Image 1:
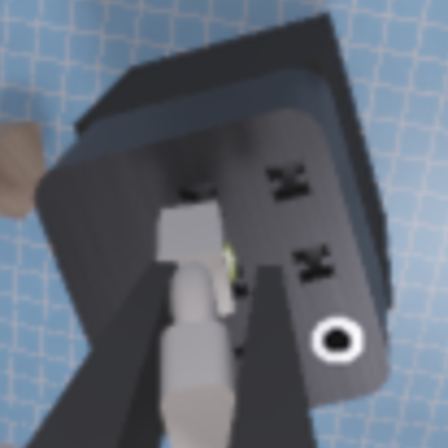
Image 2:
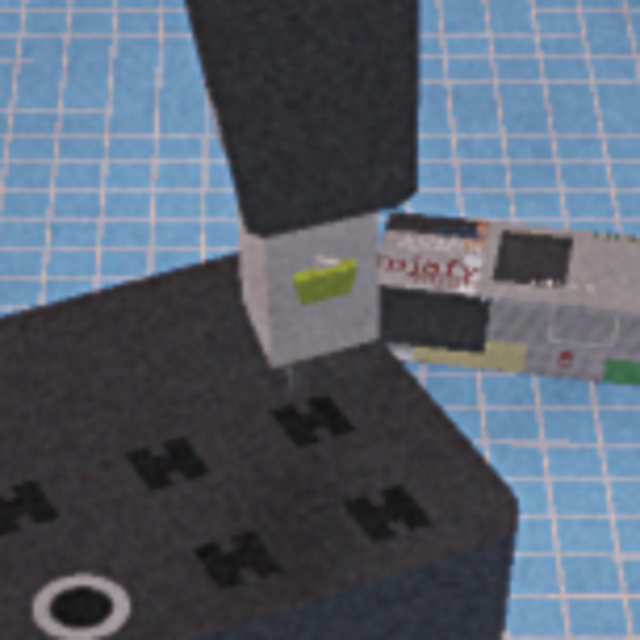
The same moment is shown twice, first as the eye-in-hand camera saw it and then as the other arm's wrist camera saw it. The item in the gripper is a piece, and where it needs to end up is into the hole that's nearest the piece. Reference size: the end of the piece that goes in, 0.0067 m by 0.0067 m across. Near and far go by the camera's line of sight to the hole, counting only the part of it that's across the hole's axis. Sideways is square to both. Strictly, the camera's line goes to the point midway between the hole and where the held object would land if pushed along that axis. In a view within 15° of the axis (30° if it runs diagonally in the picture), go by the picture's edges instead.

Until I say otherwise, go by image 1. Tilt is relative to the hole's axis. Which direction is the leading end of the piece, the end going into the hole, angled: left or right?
left
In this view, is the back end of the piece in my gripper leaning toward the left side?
No
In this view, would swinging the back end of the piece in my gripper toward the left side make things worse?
No
